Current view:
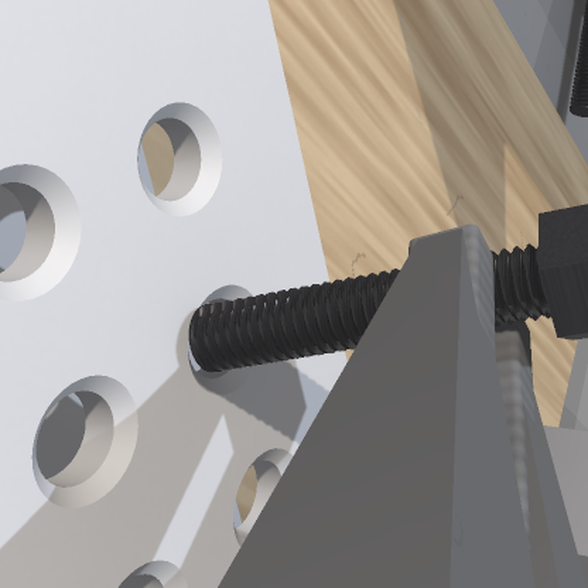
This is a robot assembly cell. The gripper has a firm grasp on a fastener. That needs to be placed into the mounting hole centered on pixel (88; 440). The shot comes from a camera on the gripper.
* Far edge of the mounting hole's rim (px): [123, 443]
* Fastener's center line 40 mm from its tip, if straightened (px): [521, 373]
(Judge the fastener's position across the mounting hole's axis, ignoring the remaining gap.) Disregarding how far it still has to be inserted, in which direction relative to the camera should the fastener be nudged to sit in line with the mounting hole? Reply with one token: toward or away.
toward
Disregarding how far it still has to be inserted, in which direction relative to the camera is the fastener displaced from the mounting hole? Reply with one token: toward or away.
away
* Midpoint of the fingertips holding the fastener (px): [472, 287]
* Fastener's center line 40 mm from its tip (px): [541, 280]
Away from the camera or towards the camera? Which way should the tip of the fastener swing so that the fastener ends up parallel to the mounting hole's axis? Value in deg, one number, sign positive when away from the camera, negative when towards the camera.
8
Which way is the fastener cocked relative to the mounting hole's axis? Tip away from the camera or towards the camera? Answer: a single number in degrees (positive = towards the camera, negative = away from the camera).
8
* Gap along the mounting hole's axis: 0.0012 m
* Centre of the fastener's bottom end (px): [207, 338]
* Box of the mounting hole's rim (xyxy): [47, 392, 125, 490]
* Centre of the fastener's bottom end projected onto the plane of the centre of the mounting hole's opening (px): [199, 337]
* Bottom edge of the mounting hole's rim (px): [76, 490]
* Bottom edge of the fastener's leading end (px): [207, 372]
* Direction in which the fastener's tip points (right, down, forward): [-0.94, 0.21, 0.27]
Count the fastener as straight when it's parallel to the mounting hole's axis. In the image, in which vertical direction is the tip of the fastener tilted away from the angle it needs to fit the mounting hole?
Down
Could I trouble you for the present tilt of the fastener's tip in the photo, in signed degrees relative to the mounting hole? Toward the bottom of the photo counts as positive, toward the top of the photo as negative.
+14°
